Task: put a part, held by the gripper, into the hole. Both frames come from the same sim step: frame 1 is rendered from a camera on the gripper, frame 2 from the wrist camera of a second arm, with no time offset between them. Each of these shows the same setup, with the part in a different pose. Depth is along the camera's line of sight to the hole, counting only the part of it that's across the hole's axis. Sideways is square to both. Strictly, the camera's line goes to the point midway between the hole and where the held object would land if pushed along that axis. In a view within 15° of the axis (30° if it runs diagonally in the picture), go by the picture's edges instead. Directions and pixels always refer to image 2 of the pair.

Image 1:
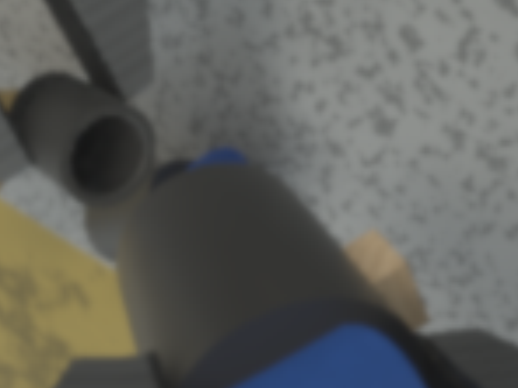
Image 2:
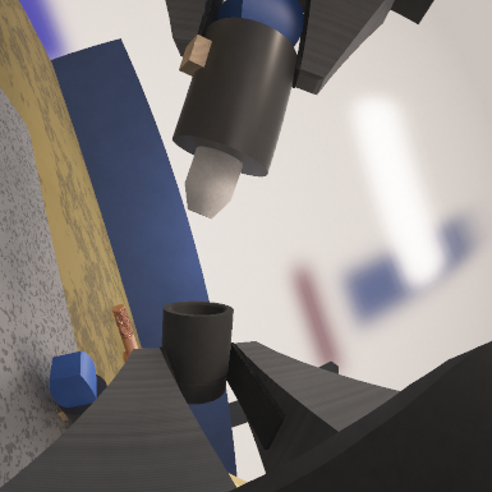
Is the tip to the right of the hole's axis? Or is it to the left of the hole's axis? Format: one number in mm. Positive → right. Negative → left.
0.0

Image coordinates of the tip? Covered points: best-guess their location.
(199, 214)

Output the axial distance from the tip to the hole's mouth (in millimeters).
24.6

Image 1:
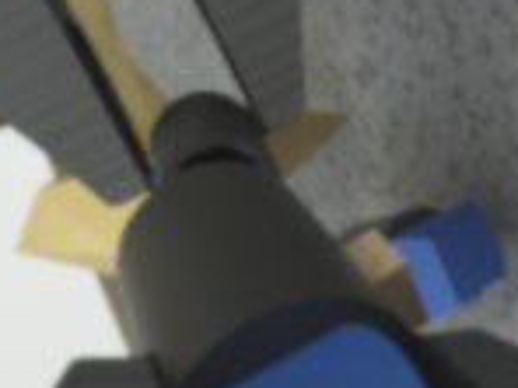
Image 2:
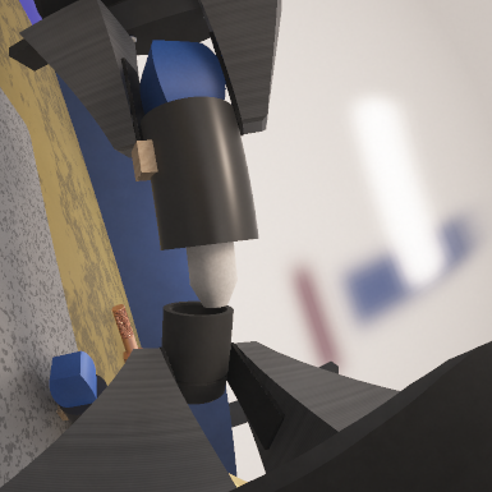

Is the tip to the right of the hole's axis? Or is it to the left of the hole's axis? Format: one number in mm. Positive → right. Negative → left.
4.7

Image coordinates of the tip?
(215, 305)

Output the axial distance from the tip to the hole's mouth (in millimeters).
0.6

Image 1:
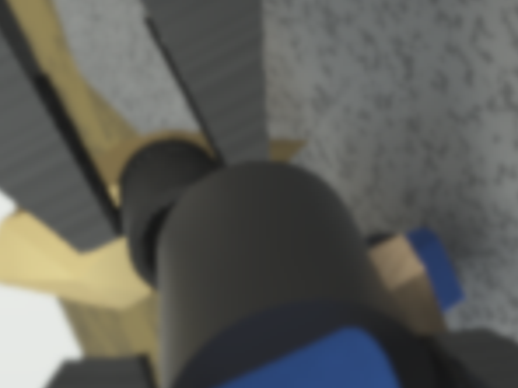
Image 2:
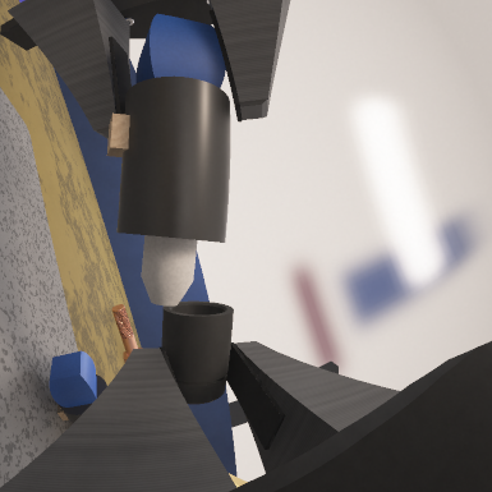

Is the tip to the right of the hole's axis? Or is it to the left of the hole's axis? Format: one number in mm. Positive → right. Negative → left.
-8.9

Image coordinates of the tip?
(164, 302)

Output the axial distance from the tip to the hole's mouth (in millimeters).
2.2

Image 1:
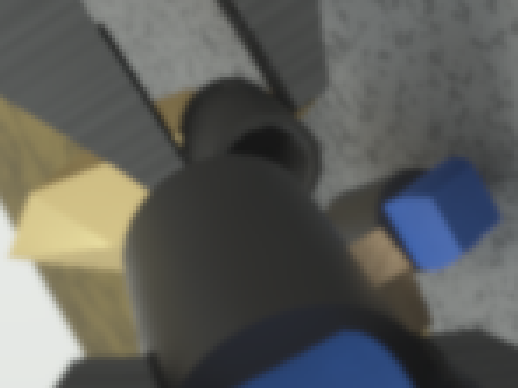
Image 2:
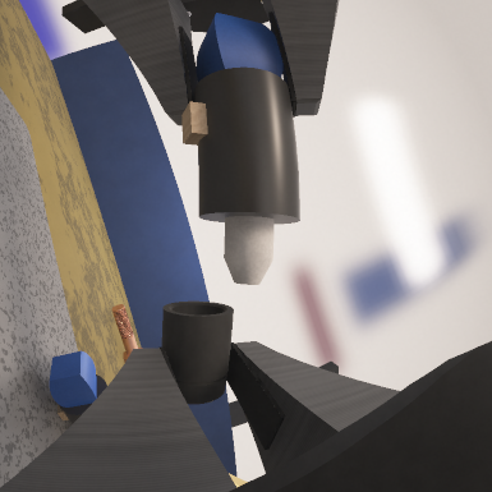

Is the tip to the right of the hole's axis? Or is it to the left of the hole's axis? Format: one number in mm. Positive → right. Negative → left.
12.6

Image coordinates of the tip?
(246, 283)

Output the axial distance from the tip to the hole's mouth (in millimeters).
7.0

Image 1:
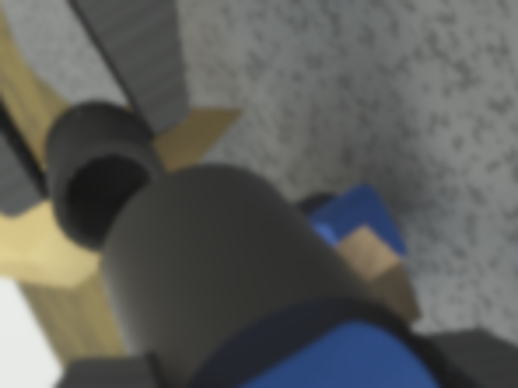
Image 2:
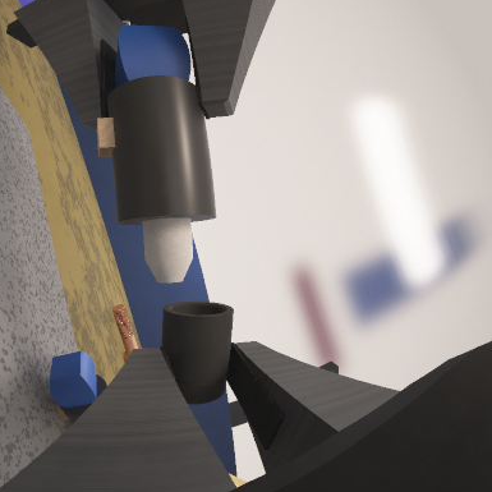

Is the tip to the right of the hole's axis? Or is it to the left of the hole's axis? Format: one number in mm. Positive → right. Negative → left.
-7.8

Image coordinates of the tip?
(170, 281)

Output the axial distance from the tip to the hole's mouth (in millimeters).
6.8

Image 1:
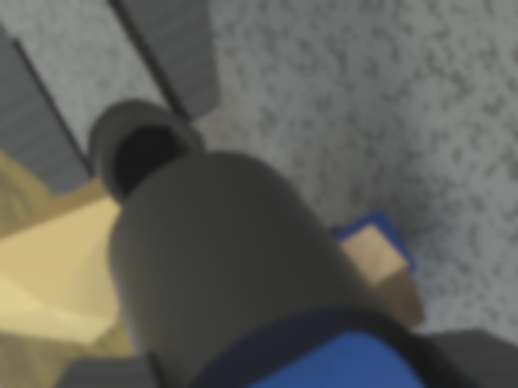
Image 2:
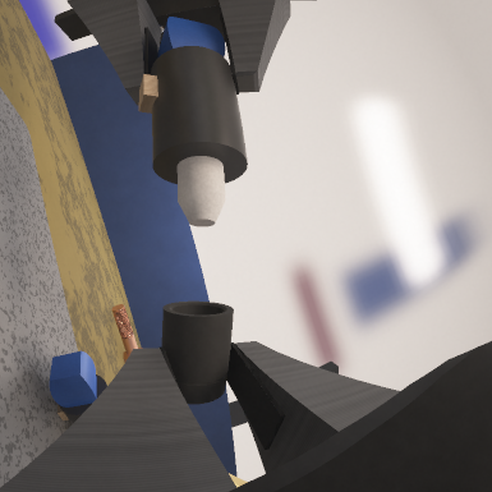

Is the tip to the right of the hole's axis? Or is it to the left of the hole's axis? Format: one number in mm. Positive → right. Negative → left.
0.7

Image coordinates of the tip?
(202, 223)

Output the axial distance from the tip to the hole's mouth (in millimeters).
22.3
